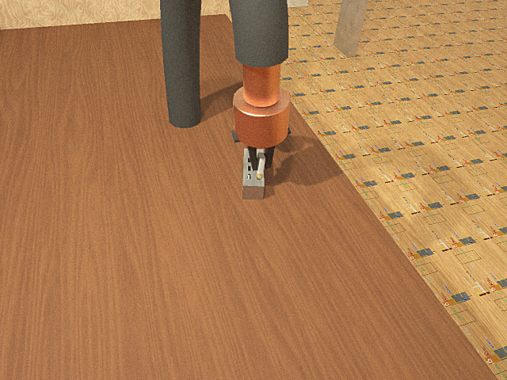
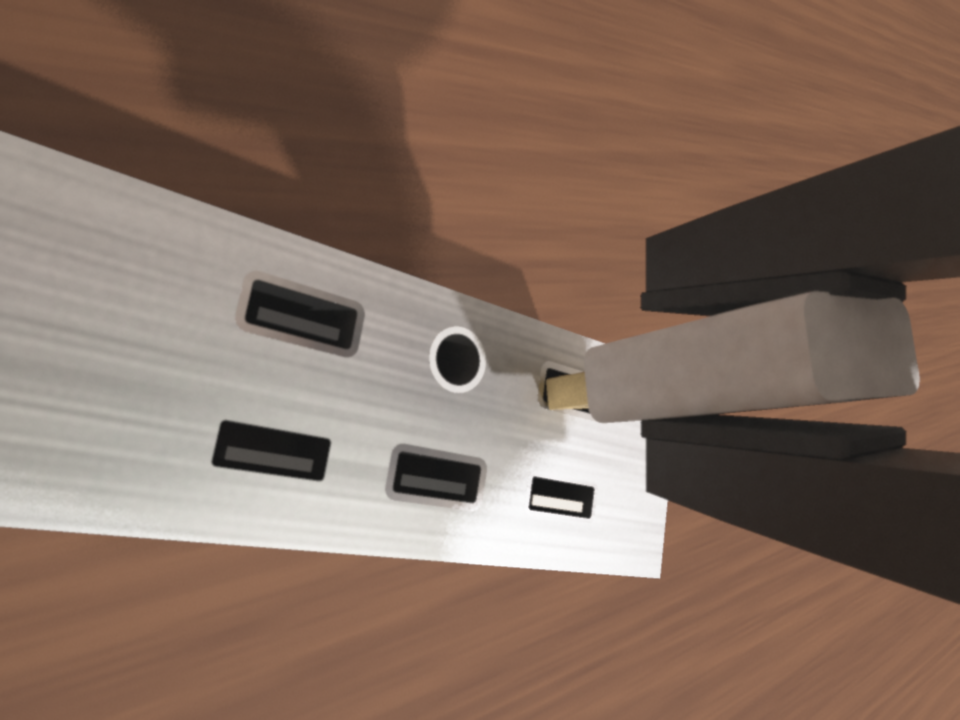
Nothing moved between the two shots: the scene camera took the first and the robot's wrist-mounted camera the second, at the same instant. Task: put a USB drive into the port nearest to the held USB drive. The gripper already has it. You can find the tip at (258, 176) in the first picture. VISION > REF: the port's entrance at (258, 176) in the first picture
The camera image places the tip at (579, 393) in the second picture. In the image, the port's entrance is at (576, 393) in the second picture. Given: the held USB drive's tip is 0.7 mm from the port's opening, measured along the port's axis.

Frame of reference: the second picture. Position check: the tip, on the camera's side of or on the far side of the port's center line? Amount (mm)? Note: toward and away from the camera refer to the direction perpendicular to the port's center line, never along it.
0.0 mm
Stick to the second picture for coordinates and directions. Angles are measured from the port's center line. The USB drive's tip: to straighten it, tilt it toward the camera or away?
Toward, by 4°.
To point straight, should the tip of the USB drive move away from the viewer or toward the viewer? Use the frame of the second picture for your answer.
toward
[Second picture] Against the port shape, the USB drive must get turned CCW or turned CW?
CW
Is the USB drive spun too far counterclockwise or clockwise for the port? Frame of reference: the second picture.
Counterclockwise
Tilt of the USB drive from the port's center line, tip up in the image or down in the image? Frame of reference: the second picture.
down
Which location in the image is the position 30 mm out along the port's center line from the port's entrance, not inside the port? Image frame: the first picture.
(259, 162)
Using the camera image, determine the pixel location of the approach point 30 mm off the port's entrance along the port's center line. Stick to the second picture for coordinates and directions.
(760, 383)
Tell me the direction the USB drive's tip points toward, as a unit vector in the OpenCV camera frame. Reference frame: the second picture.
[-0.50, 0.14, 0.85]
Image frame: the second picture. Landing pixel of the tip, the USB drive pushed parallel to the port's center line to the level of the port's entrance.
(575, 393)
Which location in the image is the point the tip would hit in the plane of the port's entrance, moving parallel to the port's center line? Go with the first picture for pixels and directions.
(258, 176)
